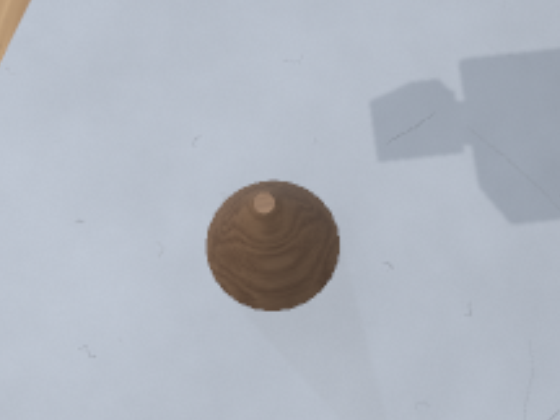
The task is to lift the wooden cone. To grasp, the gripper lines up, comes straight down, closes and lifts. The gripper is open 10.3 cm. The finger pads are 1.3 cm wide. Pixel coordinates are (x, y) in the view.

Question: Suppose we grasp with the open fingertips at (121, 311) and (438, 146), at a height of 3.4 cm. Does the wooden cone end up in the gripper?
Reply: Yes
